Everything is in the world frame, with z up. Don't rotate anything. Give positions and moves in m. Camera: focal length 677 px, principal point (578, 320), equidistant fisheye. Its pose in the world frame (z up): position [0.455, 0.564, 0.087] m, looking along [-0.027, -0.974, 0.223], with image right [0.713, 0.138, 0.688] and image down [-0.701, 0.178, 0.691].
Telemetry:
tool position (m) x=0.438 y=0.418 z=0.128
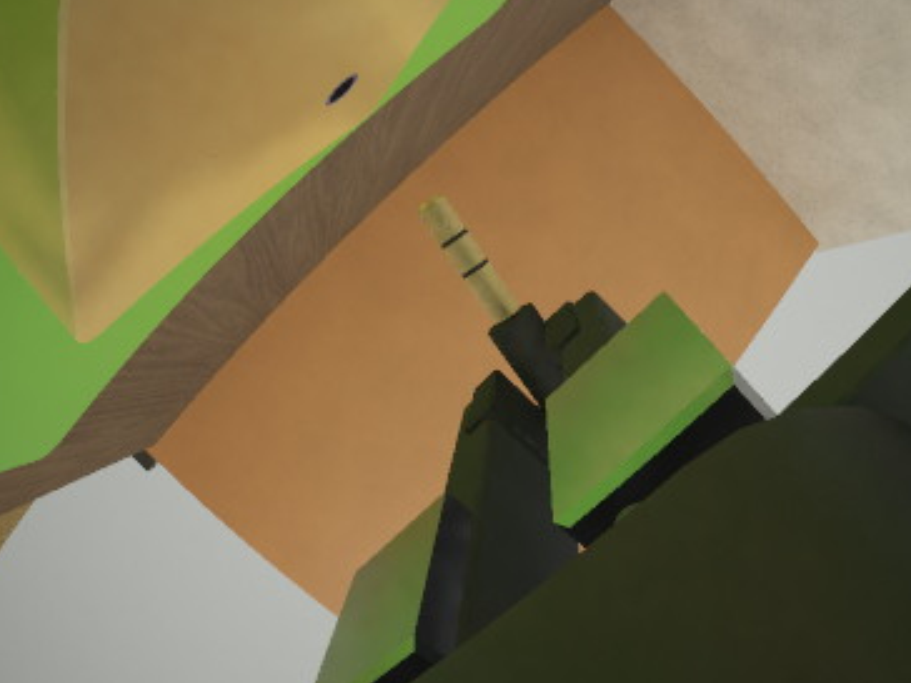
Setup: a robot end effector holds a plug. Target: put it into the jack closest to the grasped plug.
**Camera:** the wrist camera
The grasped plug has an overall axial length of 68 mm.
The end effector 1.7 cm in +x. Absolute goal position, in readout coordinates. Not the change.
x=0.455 y=0.418 z=0.128
